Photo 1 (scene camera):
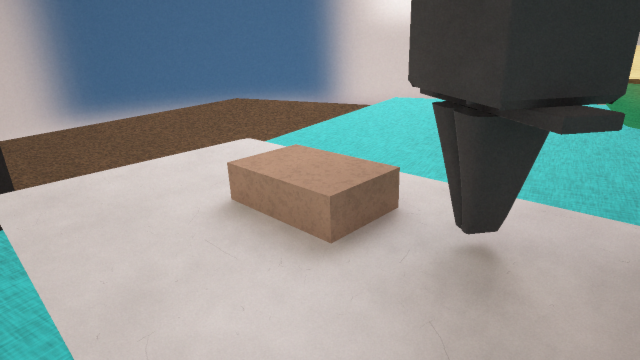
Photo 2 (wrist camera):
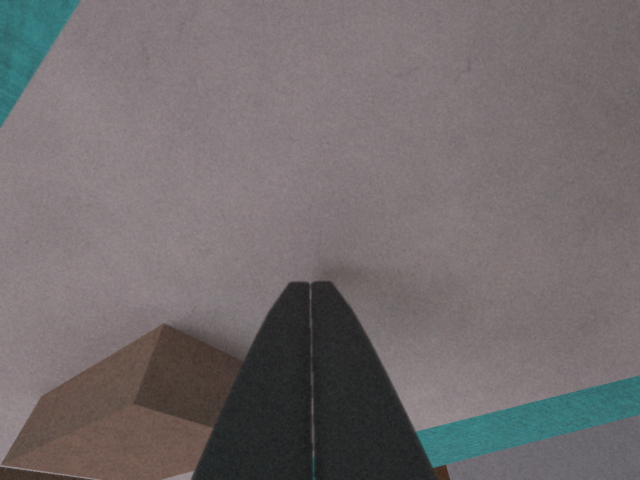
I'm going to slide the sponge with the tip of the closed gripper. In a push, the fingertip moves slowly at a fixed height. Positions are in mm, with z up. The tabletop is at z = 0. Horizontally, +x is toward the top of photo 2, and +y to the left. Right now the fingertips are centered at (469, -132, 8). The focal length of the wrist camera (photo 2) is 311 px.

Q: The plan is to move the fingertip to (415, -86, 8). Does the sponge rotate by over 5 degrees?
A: No

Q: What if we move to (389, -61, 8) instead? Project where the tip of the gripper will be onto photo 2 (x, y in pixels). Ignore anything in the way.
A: (161, 405)
